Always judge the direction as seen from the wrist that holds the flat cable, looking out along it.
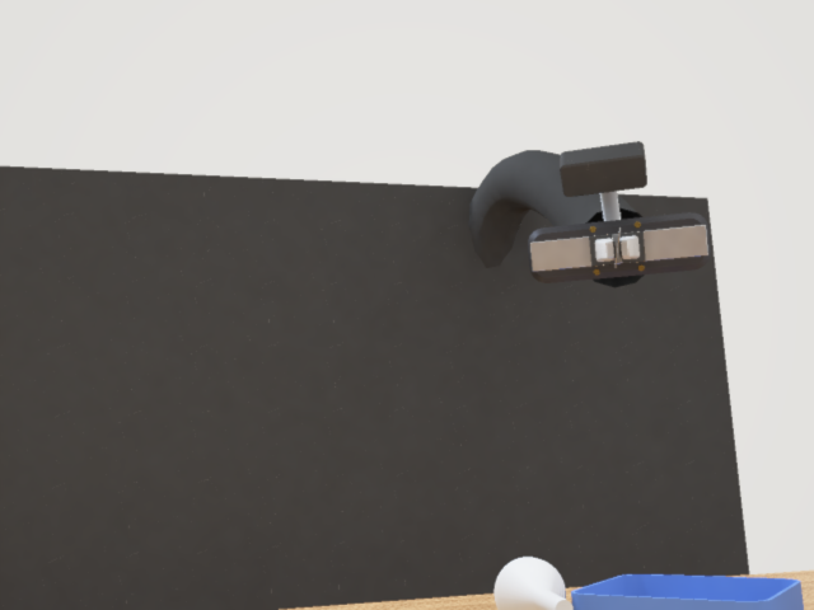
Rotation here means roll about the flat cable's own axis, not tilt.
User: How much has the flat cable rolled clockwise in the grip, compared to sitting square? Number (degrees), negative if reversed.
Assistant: -12
